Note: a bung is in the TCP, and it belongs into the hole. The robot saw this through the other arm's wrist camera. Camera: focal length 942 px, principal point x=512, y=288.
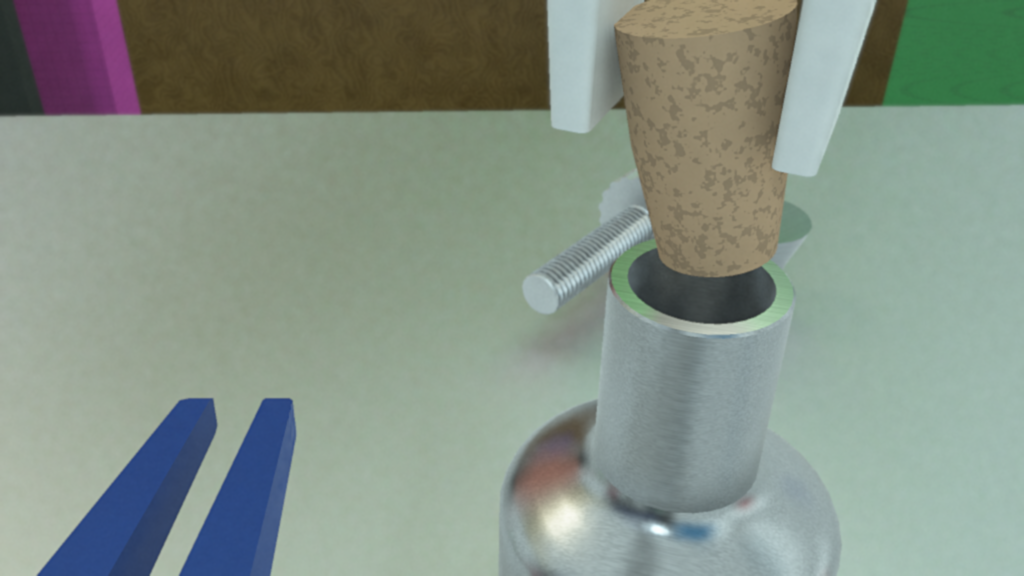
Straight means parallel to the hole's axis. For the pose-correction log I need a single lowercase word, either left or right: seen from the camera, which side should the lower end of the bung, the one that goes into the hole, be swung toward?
left

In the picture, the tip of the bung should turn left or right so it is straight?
left

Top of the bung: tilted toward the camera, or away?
Away

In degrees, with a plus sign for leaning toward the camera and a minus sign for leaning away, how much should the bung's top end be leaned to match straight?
+2°

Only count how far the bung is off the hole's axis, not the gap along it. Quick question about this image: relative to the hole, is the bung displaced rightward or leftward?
It's displaced rightward.

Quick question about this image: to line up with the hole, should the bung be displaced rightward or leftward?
It should be displaced leftward.

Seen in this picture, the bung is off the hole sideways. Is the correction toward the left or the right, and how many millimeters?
Toward the left, 1.5 mm

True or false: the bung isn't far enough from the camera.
True
